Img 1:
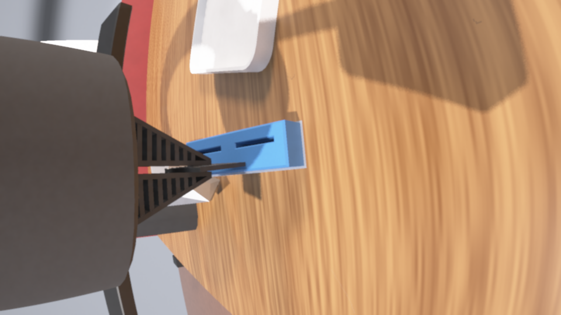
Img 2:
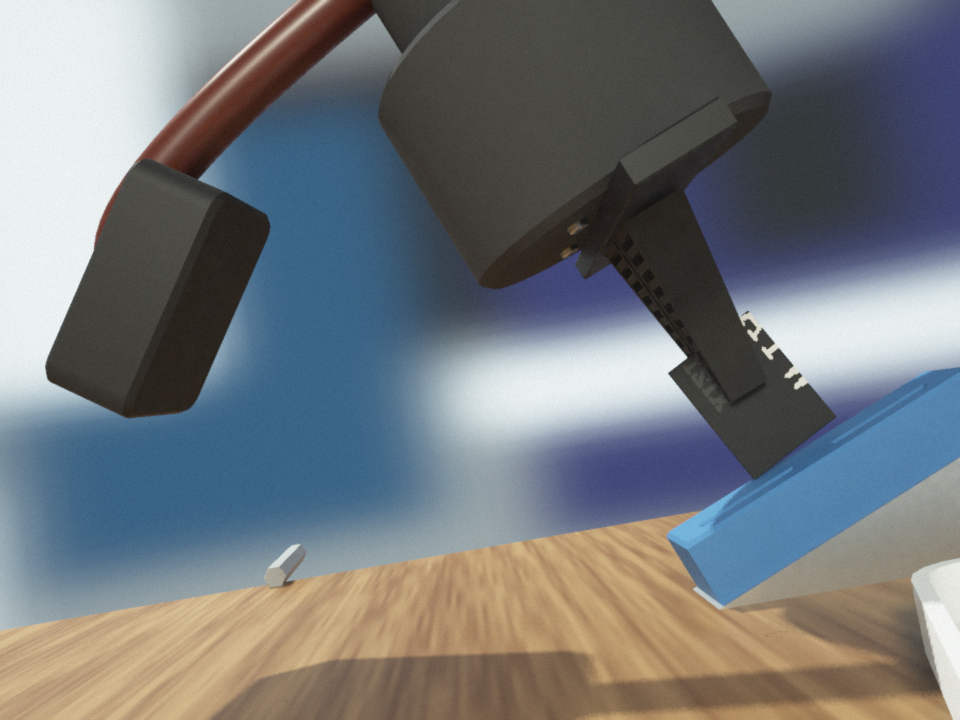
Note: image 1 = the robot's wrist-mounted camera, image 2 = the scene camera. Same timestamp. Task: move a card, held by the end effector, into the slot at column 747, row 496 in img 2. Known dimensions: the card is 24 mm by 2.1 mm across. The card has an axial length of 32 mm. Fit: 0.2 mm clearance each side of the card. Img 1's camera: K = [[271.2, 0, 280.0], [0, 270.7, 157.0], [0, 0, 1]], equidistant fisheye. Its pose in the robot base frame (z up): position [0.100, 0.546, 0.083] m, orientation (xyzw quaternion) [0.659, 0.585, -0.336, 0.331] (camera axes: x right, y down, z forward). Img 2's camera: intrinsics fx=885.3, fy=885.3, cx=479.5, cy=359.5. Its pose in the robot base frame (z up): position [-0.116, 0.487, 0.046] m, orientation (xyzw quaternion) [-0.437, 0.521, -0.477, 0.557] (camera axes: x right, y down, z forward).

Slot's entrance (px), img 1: [253, 142]
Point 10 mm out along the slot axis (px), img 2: [723, 458]
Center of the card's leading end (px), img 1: [227, 164]
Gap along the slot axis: 1.5 mm
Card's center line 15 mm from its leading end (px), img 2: [753, 398]
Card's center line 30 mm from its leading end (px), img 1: [184, 169]
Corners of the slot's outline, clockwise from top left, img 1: [235, 143], [273, 136], [273, 141], [235, 148]
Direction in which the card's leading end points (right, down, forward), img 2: [0.61, 0.78, -0.12]
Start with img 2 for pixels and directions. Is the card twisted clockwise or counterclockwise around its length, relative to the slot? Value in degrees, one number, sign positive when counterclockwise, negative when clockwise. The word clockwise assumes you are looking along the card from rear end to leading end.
-3
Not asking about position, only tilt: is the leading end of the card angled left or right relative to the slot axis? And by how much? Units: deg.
Right, 7°
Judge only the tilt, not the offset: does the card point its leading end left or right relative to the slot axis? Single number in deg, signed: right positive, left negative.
7
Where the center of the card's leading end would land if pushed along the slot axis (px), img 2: [798, 453]
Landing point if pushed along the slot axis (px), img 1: [229, 164]
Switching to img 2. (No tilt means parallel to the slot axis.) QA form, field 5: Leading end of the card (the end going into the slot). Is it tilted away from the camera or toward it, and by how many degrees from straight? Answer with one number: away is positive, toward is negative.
-2°
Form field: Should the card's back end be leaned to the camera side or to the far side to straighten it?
The back end should be leaned 2° to the camera side.
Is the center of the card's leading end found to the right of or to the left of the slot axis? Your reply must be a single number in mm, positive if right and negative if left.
14.8
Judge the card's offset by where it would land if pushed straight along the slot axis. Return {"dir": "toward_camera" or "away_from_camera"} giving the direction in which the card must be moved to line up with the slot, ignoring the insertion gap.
{"dir": "toward_camera"}
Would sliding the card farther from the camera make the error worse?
Yes
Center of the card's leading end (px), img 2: [794, 448]
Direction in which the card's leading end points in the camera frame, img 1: [0.47, -0.05, 0.88]
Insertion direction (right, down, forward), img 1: [0.56, 0.00, 0.83]
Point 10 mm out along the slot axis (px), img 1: [239, 141]
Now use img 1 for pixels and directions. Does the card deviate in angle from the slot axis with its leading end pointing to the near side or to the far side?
Far side
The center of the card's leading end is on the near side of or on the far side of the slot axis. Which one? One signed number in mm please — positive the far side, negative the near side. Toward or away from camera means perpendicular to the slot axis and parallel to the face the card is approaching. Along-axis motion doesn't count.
16.3
